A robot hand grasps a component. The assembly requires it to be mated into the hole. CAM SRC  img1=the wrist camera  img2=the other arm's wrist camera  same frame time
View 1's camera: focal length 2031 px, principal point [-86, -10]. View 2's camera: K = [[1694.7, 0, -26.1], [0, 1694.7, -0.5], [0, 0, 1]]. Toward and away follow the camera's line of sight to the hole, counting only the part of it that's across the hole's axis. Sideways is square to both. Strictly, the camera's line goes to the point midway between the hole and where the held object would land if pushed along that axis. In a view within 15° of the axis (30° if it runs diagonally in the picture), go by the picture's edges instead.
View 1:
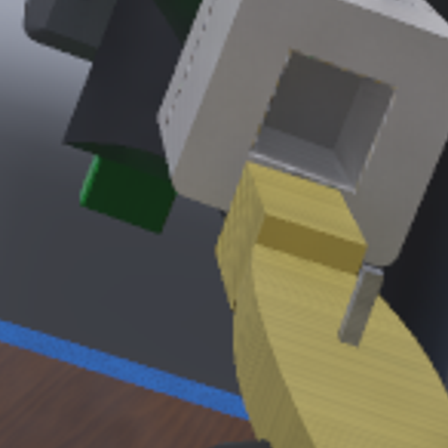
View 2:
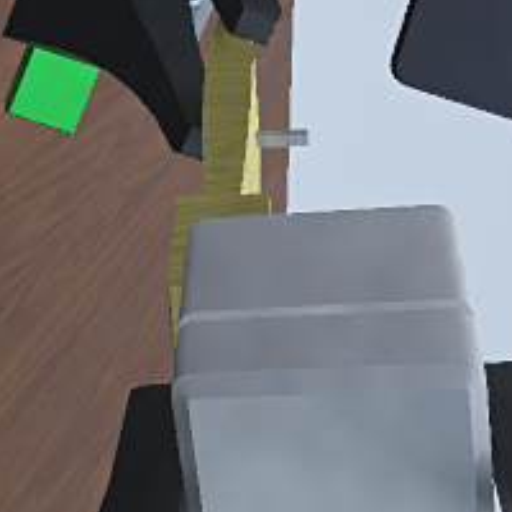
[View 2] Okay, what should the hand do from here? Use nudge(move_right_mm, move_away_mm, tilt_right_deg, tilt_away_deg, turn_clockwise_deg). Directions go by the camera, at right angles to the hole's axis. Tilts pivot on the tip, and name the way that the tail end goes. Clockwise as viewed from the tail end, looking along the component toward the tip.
nudge(9.6, -2.2, 0, 0, 2)
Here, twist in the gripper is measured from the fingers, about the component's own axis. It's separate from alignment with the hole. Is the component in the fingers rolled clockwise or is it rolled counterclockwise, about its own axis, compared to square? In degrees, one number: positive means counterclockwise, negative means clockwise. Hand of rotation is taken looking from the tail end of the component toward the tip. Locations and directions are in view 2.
-26
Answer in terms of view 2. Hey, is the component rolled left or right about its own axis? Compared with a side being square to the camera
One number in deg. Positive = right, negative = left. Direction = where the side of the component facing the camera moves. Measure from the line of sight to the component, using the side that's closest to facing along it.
-7
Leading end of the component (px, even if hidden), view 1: [276, 219]
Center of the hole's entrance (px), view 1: [323, 121]
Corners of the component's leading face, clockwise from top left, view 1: [247, 162], [335, 190], [304, 275], [217, 247]
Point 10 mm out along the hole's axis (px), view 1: [338, 148]
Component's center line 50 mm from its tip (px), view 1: [357, 429]
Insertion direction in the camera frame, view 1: [0.06, -0.18, 0.98]
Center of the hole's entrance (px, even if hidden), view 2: [328, 325]
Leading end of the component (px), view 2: [220, 327]
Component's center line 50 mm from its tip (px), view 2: [234, 100]
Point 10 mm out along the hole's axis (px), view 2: [326, 268]
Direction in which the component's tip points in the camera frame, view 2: [-0.17, 0.36, -0.92]
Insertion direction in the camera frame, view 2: [-0.17, 0.36, -0.92]
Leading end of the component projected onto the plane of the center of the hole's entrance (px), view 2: [219, 342]
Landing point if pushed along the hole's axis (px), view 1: [273, 211]
